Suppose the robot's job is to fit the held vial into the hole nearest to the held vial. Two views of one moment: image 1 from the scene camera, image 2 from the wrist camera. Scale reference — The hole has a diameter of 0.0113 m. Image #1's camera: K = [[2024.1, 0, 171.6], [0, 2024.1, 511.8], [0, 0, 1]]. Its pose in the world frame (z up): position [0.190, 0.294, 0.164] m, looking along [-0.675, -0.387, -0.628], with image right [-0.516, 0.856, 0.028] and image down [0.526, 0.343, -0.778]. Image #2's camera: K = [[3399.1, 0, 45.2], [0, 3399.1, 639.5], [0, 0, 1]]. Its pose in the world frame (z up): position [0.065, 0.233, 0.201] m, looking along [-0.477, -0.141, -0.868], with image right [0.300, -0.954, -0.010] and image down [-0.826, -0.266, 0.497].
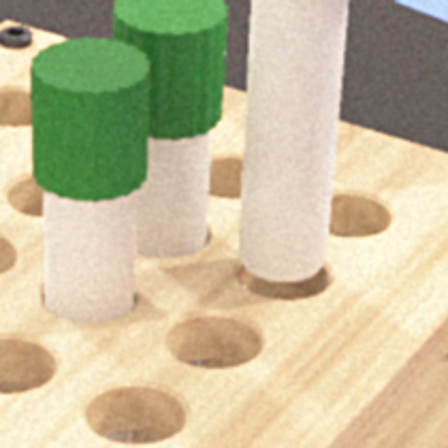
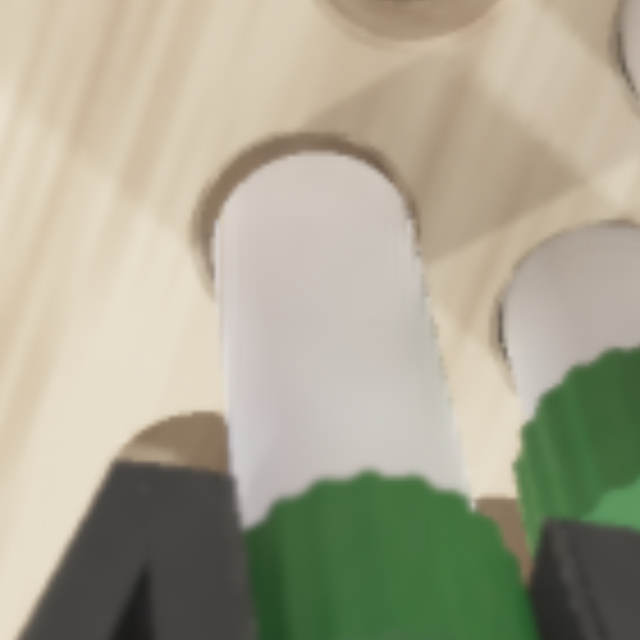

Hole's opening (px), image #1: [284, 272]
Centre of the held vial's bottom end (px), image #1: [281, 260]
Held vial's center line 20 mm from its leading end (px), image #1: [292, 113]
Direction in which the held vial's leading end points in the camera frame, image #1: [-0.03, 0.78, 0.63]
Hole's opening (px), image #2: [304, 235]
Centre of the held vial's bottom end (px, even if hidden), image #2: [312, 240]
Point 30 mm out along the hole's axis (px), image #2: [340, 490]
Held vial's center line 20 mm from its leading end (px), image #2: [337, 402]
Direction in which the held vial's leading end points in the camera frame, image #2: [0.01, -0.49, 0.87]
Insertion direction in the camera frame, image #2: [0.01, -0.50, 0.87]
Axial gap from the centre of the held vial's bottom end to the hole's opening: 2.1 mm
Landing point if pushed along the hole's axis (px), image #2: [310, 224]
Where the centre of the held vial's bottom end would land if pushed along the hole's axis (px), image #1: [280, 275]
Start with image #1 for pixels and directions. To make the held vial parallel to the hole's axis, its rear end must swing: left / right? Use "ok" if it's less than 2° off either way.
ok
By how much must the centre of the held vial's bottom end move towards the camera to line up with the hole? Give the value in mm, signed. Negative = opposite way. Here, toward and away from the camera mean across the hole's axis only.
-0.6
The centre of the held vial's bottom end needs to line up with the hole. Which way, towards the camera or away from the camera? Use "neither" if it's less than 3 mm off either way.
neither
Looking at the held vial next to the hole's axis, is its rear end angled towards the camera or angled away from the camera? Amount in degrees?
0°
